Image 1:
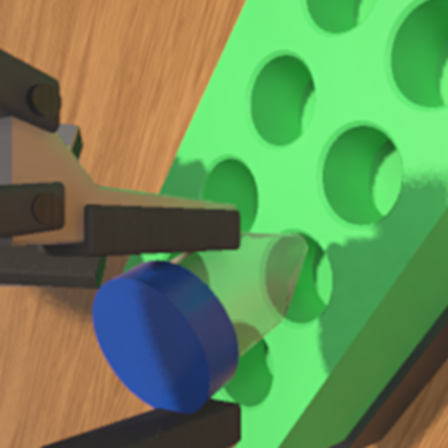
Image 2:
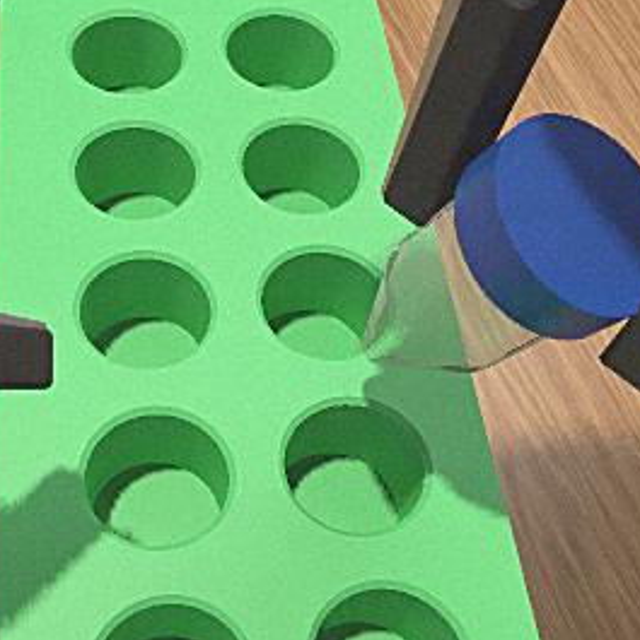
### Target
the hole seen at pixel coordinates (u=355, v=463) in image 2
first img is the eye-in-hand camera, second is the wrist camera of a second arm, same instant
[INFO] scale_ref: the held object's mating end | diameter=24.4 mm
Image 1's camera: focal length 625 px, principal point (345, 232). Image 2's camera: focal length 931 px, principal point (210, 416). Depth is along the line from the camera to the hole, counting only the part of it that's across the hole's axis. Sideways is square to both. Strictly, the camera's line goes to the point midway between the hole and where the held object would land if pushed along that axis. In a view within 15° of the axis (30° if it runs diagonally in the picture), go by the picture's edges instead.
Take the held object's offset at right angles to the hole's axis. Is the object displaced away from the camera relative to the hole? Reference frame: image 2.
Yes

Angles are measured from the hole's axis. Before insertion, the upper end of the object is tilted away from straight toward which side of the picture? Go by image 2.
Right
